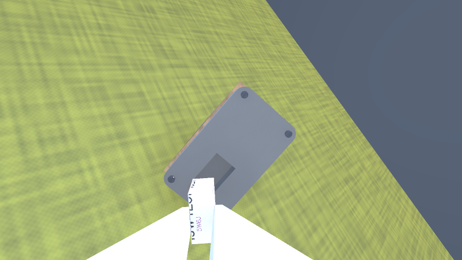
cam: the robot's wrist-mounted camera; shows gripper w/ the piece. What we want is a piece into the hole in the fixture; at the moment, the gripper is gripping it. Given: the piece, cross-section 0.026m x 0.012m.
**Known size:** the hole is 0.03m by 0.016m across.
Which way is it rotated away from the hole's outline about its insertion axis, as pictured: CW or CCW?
CCW
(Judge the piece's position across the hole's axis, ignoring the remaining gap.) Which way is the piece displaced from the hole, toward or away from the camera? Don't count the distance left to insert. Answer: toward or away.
away
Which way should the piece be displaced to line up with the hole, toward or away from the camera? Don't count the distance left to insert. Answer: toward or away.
toward
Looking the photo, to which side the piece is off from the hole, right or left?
Left
